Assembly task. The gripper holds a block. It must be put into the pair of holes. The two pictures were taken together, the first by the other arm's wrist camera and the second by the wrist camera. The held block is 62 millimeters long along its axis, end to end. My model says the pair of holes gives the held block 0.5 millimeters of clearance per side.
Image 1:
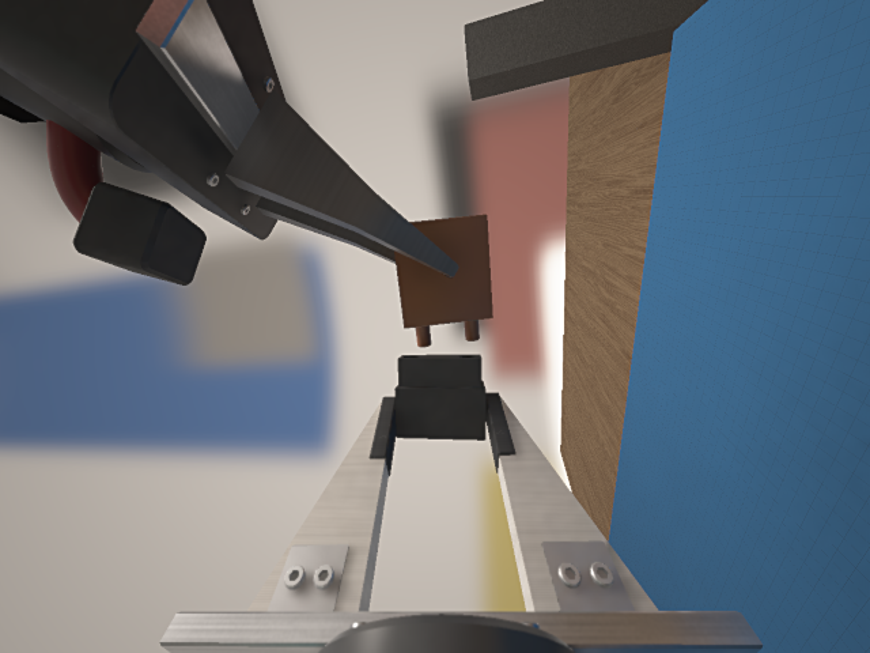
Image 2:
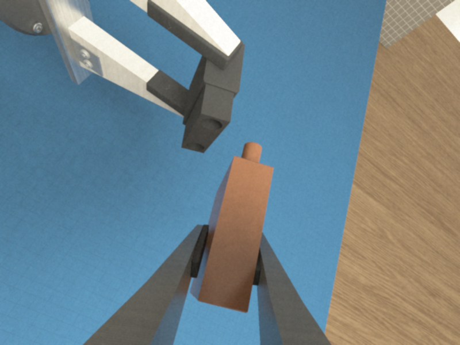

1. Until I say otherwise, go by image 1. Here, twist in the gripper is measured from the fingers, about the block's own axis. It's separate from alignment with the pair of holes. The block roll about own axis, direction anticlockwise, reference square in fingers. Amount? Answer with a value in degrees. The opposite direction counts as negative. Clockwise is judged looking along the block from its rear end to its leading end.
-9.4
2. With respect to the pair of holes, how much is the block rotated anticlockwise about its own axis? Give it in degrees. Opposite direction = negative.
+11.0
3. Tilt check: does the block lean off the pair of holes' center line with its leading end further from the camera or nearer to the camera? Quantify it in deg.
8.1 deg further
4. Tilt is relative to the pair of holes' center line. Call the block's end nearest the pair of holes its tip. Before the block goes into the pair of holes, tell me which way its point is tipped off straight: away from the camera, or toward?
Away
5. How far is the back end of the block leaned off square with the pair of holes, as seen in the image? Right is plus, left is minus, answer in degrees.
-4.3°
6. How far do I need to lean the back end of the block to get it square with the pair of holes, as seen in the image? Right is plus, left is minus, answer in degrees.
4.3°
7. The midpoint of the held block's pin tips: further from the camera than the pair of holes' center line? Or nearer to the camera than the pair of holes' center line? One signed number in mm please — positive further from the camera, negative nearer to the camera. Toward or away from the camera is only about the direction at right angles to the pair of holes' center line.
+22.4
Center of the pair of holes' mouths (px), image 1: (440, 356)
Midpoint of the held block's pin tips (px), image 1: (448, 342)
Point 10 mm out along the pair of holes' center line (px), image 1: (439, 335)
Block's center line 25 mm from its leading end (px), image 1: (444, 296)
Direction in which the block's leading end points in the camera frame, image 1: [0.11, 0.97, 0.23]
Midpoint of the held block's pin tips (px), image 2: (245, 158)
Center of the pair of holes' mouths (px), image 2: (202, 136)
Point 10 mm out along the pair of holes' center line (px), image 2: (199, 157)
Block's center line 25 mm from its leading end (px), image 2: (234, 208)
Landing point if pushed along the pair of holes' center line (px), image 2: (246, 151)
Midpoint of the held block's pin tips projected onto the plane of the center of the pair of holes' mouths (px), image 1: (448, 350)
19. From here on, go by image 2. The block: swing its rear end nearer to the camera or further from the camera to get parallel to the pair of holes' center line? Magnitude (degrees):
6.1 deg further
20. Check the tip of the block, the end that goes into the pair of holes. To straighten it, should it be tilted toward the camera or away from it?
Toward the camera
